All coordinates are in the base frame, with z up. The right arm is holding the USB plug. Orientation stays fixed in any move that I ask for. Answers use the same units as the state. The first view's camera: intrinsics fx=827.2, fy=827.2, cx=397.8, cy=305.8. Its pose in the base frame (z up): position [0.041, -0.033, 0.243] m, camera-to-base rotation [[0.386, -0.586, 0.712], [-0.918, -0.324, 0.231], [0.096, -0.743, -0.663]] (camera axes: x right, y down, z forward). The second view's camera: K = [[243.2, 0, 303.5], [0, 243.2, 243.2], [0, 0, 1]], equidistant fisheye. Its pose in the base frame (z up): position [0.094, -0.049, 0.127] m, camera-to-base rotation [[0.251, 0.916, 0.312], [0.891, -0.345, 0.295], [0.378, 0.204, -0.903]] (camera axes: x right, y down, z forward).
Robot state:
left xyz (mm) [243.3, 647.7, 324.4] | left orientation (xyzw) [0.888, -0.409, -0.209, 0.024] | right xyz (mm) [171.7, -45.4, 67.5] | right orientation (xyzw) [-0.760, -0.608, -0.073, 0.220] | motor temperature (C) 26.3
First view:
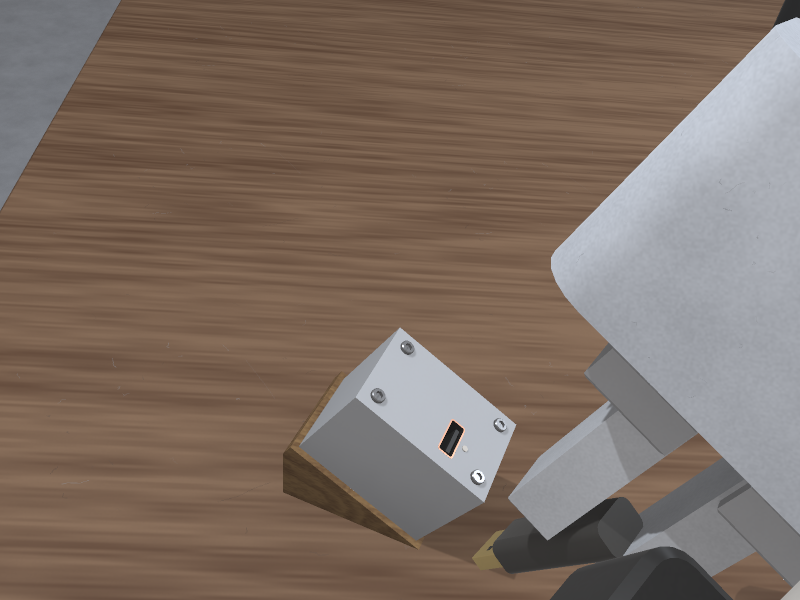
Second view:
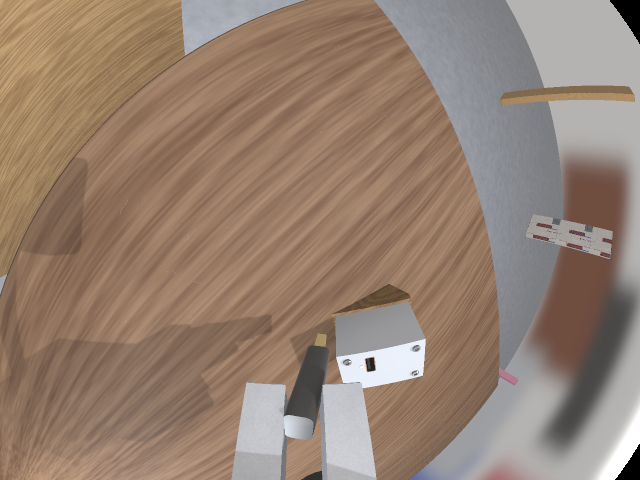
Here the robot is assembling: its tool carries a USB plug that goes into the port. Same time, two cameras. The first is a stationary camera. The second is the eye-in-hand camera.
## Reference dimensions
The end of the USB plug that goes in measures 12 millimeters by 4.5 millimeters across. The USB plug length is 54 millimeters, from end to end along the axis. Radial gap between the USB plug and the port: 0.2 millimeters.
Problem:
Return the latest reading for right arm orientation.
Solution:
[-0.760, -0.608, -0.073, 0.220]
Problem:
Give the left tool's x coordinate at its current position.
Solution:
243.3
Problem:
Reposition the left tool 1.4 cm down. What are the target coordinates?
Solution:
[243.3, 647.7, 310.4]
